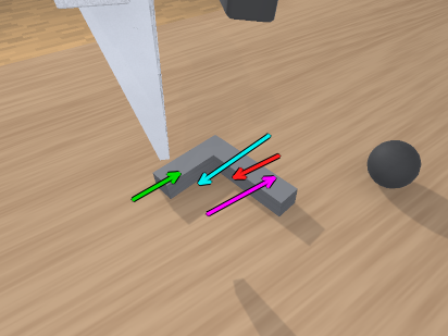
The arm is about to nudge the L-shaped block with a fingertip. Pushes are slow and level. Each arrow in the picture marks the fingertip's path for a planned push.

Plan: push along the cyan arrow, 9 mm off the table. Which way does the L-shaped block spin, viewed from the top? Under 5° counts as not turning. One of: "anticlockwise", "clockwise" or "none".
anticlockwise
